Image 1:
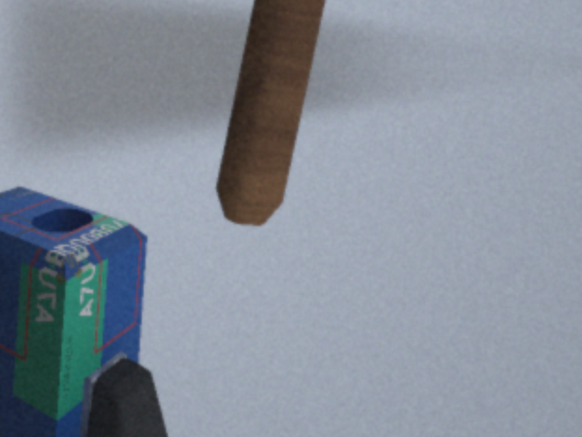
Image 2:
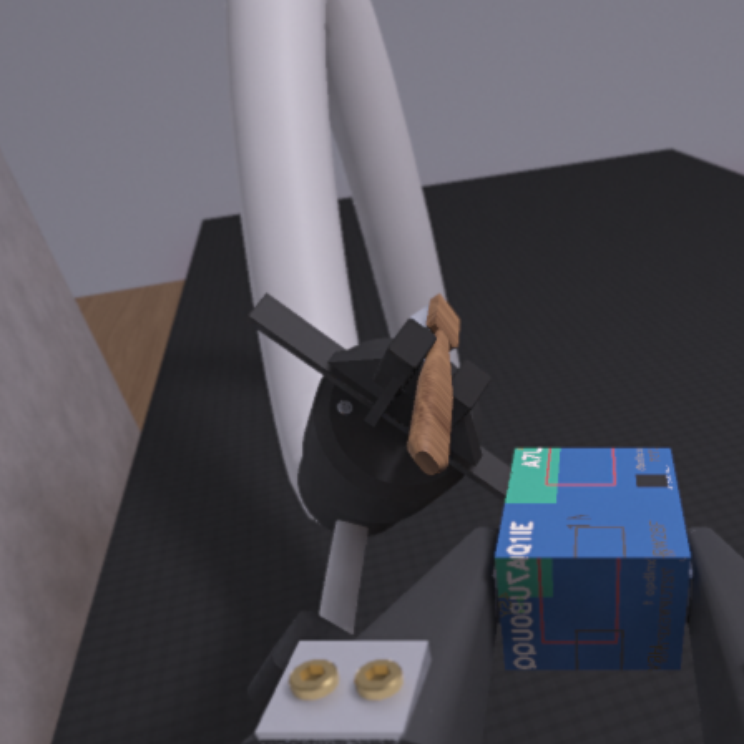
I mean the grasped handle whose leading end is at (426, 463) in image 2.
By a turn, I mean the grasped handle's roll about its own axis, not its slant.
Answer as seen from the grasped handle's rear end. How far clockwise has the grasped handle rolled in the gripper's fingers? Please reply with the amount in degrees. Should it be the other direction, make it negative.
-21
